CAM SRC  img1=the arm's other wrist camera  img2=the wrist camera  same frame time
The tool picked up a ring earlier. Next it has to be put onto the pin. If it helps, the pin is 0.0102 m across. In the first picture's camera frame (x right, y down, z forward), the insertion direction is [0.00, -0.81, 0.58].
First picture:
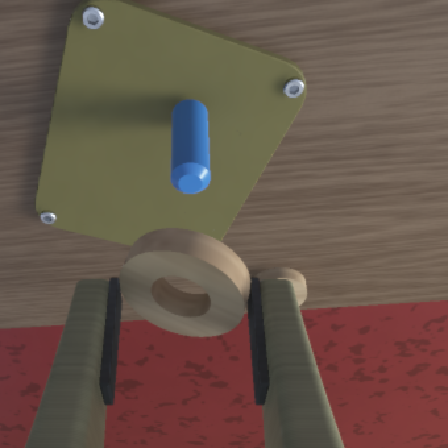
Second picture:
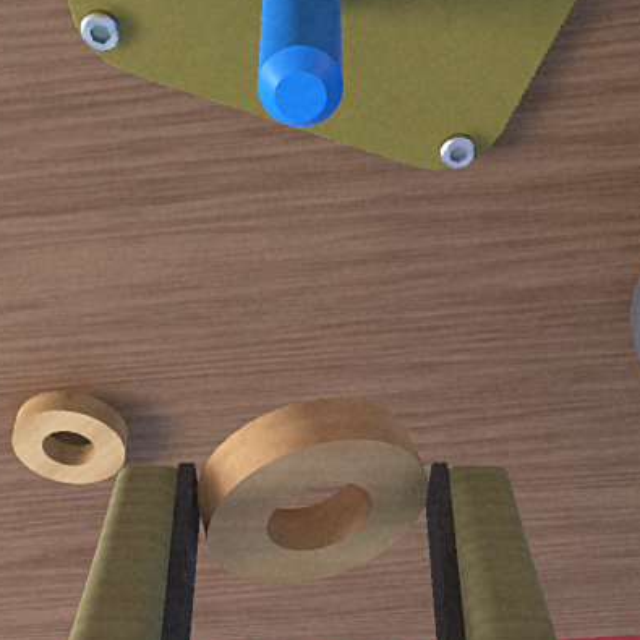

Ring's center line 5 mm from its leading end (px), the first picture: x=181, y=294
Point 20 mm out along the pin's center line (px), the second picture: x=299, y=201
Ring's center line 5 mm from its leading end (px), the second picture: x=318, y=511
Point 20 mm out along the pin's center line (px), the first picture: x=190, y=241
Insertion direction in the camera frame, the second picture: [0.00, -0.81, 0.59]
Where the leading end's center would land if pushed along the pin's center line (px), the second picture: x=306, y=216
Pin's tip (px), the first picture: x=190, y=183
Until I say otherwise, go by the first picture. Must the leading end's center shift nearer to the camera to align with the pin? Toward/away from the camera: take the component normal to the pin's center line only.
No
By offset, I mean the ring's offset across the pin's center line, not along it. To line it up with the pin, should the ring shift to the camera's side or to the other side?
the other side
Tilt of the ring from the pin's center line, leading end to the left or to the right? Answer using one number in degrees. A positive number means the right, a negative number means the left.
16
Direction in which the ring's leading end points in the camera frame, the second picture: [-0.27, -0.79, 0.55]
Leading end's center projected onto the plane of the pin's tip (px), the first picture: x=188, y=128
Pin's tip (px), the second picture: x=300, y=96
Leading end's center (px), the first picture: x=189, y=274
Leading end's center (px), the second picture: x=305, y=475
